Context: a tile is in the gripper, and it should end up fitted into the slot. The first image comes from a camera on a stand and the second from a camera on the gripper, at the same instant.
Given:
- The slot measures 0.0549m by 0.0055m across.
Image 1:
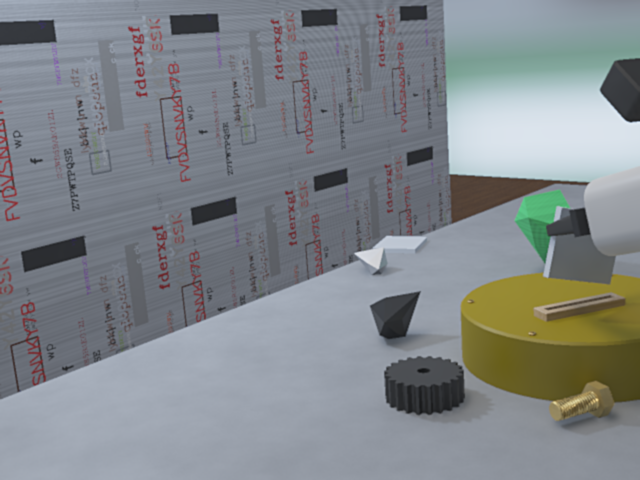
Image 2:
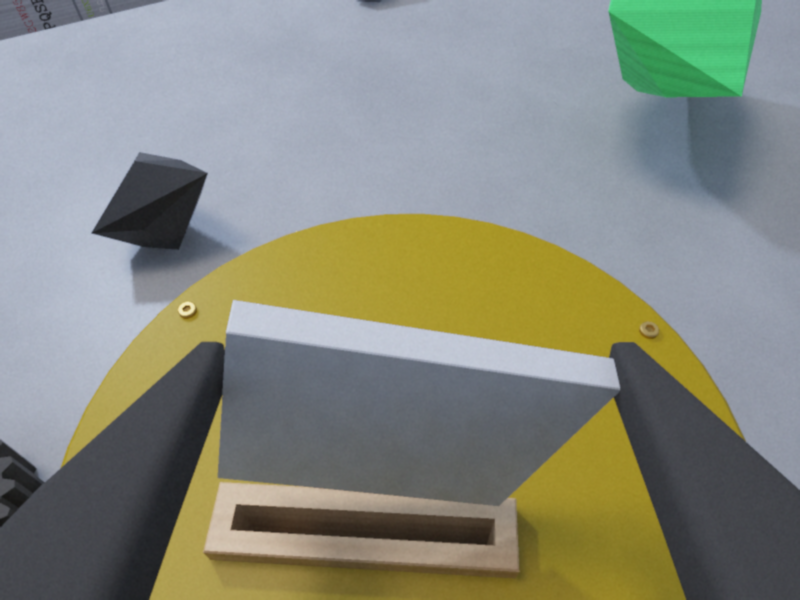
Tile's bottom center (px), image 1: [577, 280]
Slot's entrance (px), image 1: [579, 302]
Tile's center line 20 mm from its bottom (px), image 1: [582, 252]
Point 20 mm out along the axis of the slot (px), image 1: [579, 274]
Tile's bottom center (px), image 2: [364, 480]
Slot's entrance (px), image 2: [362, 524]
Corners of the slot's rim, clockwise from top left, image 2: [235, 503], [495, 518], [495, 545], [230, 530]
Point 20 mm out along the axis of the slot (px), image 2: [355, 491]
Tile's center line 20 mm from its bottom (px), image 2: [388, 435]
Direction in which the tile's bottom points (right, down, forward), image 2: [-0.25, 0.60, 0.76]
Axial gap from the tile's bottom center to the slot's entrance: 14.7 mm
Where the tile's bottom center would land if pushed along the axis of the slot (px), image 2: [369, 505]
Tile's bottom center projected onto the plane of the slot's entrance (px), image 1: [577, 300]
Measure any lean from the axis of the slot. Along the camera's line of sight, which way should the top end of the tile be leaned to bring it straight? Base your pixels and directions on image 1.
Toward the camera
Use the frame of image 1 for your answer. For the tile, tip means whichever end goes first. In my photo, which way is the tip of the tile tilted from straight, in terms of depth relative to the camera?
Toward the camera
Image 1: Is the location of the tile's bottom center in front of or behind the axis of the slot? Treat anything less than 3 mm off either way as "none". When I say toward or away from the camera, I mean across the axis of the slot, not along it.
Behind
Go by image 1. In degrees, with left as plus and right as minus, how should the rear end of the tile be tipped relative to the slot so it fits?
+11°
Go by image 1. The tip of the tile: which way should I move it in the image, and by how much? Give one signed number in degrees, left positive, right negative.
-11°
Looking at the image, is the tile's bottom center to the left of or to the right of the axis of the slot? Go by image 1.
Left
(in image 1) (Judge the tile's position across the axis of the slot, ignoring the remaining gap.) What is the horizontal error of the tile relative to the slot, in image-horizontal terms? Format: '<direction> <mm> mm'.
left 1.7 mm
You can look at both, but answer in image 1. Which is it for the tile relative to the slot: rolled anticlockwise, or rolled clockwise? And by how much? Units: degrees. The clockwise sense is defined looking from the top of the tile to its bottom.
3° anticlockwise
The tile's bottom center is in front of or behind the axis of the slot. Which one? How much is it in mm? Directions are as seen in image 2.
3.7 mm behind
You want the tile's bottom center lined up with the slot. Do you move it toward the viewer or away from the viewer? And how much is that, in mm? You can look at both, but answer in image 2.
3.7 mm toward
